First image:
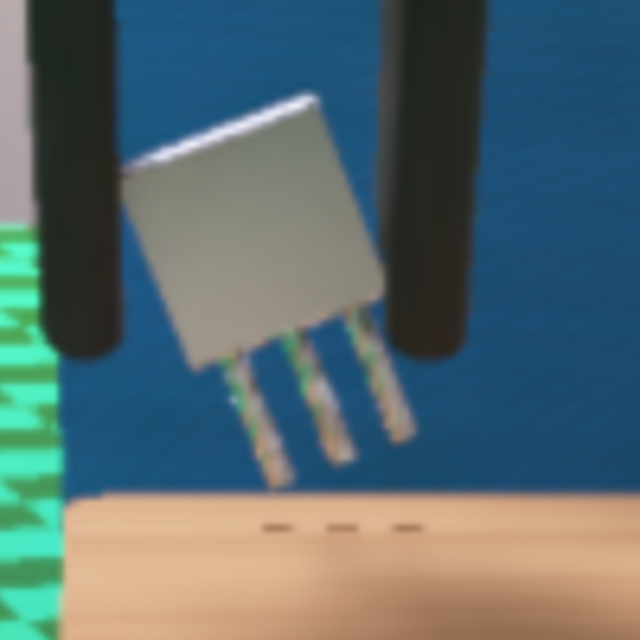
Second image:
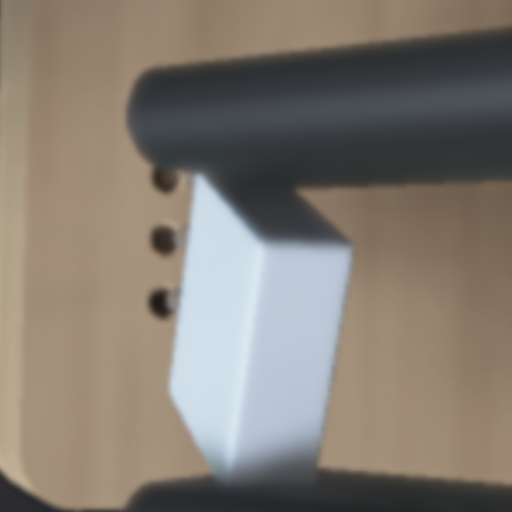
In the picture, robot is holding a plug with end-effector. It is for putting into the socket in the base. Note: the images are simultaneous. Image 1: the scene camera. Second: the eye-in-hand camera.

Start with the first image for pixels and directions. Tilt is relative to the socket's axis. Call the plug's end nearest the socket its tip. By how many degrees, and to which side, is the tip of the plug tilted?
21° to the right
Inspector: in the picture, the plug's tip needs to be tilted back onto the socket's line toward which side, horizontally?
Left
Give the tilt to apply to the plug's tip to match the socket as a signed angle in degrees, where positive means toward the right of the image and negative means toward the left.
-21°
